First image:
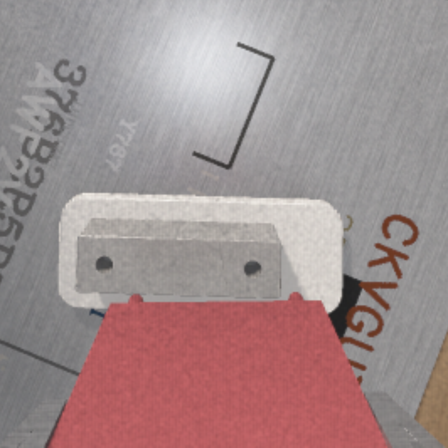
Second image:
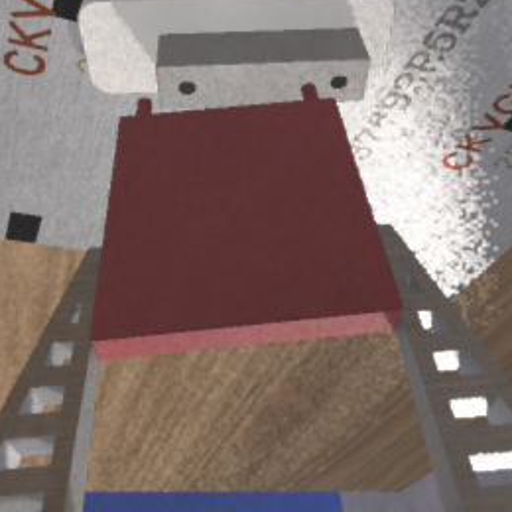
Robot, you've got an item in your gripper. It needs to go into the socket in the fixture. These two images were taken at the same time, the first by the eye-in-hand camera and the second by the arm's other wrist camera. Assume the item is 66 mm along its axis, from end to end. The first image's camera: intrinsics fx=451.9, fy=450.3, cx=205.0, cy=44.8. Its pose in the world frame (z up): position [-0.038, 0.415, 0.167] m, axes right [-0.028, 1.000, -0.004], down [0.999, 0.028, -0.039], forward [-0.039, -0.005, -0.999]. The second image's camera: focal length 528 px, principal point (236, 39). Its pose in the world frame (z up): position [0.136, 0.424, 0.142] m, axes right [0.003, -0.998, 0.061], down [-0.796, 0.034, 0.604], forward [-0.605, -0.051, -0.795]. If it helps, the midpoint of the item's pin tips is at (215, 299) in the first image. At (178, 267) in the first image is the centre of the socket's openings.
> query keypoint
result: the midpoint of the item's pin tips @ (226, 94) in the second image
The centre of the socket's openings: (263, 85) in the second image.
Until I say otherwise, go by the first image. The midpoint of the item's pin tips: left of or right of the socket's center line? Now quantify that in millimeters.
right, 11.8 mm
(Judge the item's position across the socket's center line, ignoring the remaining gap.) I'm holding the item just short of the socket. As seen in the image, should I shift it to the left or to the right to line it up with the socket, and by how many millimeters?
To the left, 11.8 mm
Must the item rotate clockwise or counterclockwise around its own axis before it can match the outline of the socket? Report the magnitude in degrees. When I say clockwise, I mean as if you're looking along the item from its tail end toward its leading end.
clockwise, 3°
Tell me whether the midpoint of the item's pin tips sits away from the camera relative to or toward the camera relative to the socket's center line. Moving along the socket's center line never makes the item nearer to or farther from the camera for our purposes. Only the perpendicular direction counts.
away
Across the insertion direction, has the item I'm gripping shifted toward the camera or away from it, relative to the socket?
It has shifted away from the camera.
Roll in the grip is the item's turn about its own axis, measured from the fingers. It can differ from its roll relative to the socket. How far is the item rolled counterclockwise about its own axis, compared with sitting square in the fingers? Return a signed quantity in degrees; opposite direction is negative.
0
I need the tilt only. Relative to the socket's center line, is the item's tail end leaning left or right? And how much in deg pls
left, 1°
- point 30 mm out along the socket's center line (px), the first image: (170, 321)
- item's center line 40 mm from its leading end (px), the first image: (216, 401)
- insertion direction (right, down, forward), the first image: [0.00, 0.04, 1.00]
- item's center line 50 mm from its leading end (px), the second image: (241, 256)
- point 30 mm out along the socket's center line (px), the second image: (275, 162)
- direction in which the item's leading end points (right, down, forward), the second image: [-0.08, -0.60, 0.79]
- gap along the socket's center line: 8.9 mm
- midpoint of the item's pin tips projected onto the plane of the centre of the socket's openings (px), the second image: (225, 74)
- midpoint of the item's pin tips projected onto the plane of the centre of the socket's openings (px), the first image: (215, 284)
